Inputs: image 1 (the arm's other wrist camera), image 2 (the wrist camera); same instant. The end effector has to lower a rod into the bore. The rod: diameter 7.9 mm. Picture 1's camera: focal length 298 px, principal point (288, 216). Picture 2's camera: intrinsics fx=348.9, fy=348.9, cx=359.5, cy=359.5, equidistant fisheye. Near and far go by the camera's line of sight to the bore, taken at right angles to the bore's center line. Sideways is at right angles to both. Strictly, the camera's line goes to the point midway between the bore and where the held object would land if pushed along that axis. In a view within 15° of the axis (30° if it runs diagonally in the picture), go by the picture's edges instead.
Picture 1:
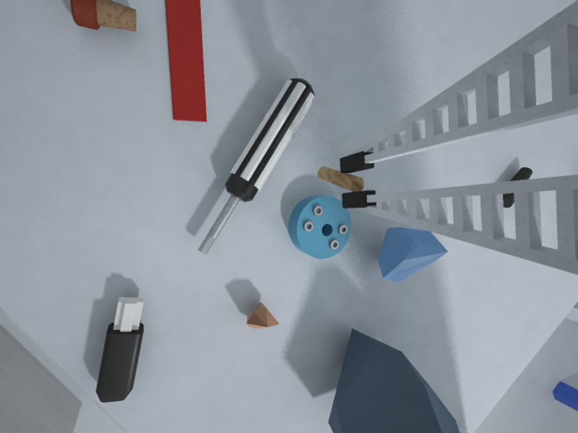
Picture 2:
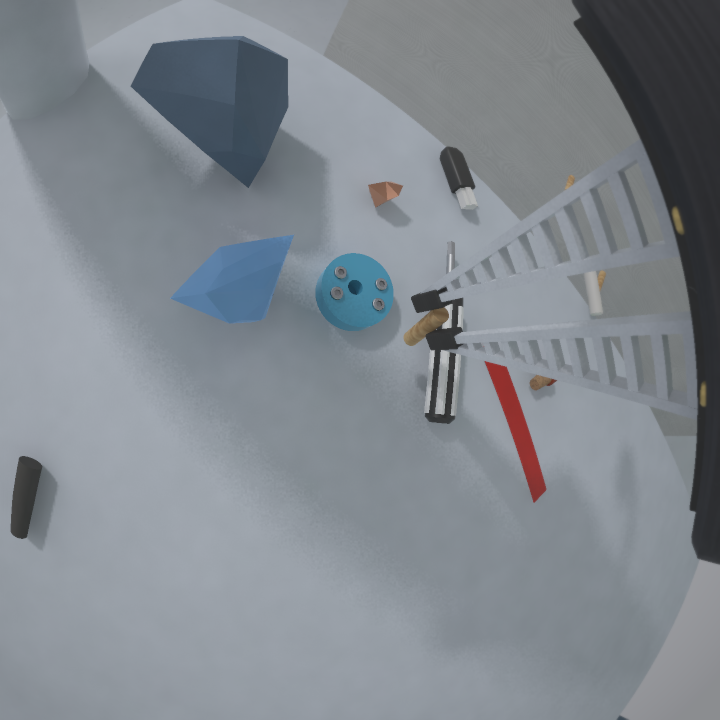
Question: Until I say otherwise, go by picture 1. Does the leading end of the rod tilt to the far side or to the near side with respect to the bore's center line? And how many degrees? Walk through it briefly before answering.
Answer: Leading end at (323, 173)
30 mm back along its center line: (354, 183)
If it were straight, that would be at (354, 171)
The difference has a component of 1.6 px to the far side
At about 1.63 px/mm, that's 1.6 / 1.63 = 1.0 mm
Its back end leans asin(1.0 / 30) = 2° that way, so its leading end points to the near side
=> near side, 2°
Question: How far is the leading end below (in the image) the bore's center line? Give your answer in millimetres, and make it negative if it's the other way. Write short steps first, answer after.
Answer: Leading end at (323, 173), bore at (327, 230)
Gap along the axis ≈ 12.2 mm
Pushed straight in, it lands at (313, 173)
Its miss has a component of 54.1 px toward the top of the picture
Scale that way ≈ 1.56 px/mm
Offset = 54.1 / 1.56 = 34.7 mm
=> -34.7
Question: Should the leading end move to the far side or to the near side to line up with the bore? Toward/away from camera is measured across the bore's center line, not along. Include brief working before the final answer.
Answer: Picture 1: leading end at (323, 173), bore at (327, 230)
Picture 2: leading end at (410, 338), bore at (355, 287)
Let g be the gap along the axis, d the offset away from picture 1's camera, and s the offset downward in picture 1
s ≈ -34.7 mm
In picture 1 it looks -10.9 mm out along the axis: 0.55 g + 0.82 d + 0.13 s = -10.9
In picture 2 it looks 5.8 mm out along the axis: 0.46 g - 0.81 d + 0.36 s = 5.8
Solving: g = 11.9 mm, d = -15.8 mm
=> far side
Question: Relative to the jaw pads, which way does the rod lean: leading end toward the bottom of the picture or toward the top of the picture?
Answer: up
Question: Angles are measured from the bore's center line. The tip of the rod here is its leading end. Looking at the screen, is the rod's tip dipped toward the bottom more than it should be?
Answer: No
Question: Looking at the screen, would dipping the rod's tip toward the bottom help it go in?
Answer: Yes
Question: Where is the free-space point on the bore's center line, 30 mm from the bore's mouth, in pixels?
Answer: (355, 237)
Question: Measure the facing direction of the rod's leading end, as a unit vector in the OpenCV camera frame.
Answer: [-0.41, -0.30, 0.86]
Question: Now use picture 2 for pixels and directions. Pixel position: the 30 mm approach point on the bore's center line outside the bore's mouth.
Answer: (379, 268)
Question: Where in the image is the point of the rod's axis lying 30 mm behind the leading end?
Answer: (437, 316)
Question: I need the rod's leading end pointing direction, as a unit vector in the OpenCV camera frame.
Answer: [-0.28, 0.28, 0.92]
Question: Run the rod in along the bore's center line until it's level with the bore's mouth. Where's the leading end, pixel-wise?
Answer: (399, 342)
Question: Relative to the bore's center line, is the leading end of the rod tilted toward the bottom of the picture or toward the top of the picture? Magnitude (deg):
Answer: down, 12°
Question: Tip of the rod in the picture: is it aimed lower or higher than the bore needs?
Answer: lower
